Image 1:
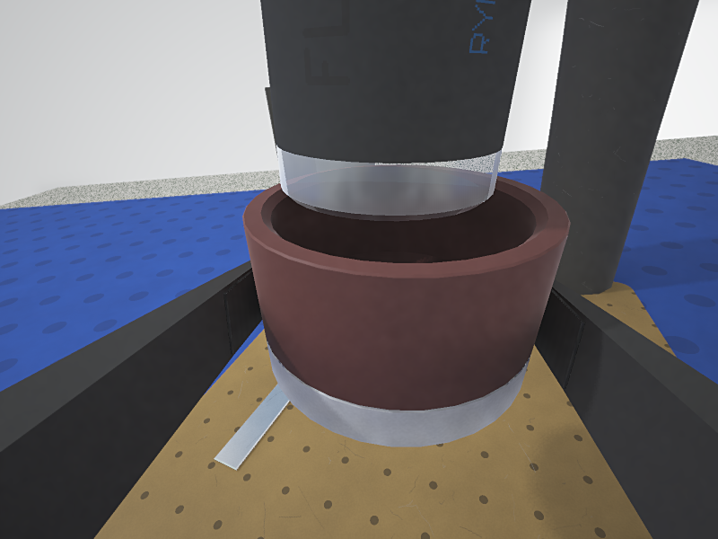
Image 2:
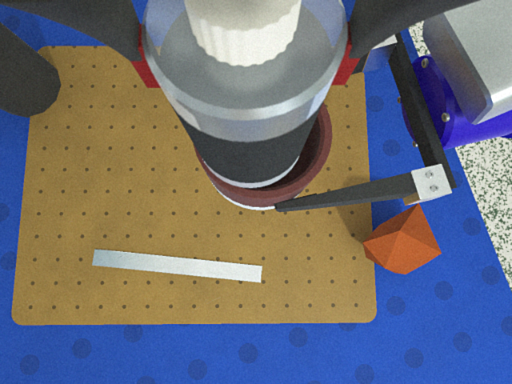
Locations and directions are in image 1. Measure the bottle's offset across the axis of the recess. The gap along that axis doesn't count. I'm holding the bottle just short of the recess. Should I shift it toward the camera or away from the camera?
I should shift it toward the camera.
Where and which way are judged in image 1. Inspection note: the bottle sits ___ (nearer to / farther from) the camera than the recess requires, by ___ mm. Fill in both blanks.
Farther from, 7.9 mm
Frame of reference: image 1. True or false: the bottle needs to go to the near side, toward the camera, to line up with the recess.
True
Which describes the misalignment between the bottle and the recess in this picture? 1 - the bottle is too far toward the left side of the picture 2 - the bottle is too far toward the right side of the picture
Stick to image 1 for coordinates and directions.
1
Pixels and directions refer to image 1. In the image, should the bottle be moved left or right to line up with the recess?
Right
